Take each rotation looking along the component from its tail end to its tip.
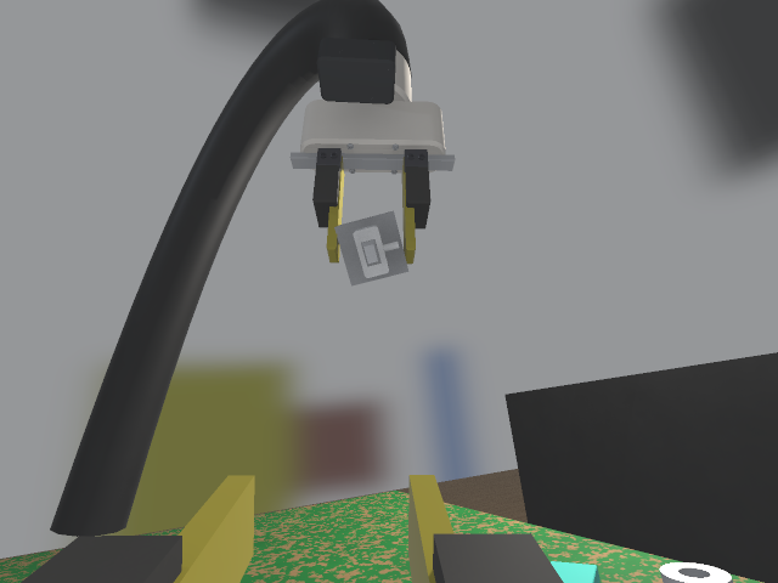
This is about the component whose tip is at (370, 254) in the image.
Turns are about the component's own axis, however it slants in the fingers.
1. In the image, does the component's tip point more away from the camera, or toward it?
toward
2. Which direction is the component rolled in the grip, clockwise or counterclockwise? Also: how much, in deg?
clockwise, 15 degrees
